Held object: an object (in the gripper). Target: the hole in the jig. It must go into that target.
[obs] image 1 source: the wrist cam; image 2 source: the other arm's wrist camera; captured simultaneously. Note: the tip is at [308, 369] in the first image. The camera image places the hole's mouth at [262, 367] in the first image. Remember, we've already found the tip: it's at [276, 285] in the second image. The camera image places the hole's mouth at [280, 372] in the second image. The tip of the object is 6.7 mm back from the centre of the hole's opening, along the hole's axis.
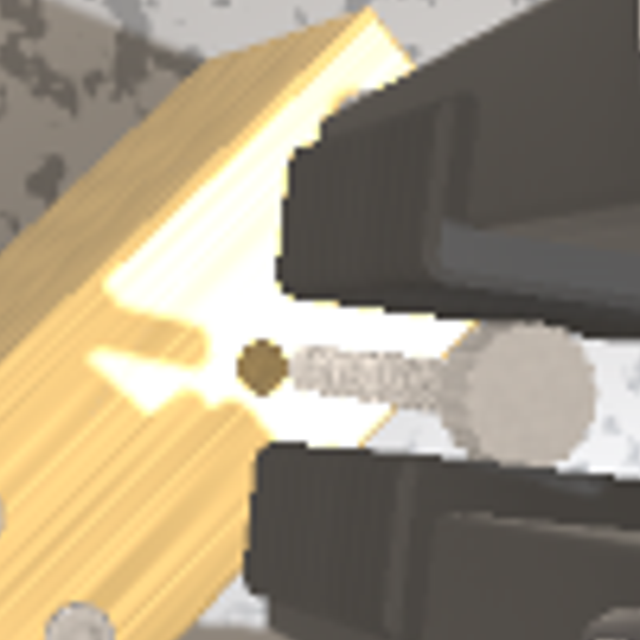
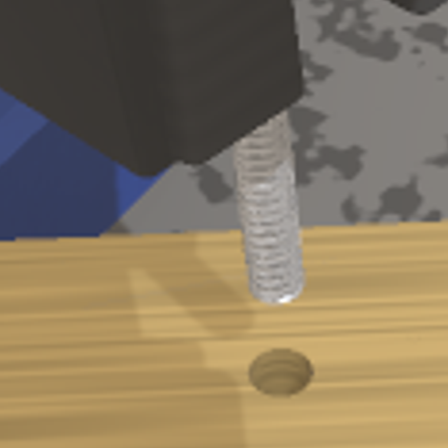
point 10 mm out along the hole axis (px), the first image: [332, 368]
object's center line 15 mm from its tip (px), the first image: [424, 383]
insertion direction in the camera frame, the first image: [-0.40, -0.02, 0.92]
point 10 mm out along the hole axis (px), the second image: [274, 238]
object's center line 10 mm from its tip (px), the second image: [261, 147]
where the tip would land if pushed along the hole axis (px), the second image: [280, 373]
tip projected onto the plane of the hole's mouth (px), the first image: [262, 368]
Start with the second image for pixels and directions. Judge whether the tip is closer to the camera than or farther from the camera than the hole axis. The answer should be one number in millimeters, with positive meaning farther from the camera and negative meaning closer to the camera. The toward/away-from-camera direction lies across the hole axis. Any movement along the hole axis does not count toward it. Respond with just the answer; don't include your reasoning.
0
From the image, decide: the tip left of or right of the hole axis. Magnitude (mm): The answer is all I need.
0 mm
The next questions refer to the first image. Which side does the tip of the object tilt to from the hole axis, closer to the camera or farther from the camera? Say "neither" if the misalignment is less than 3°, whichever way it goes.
neither
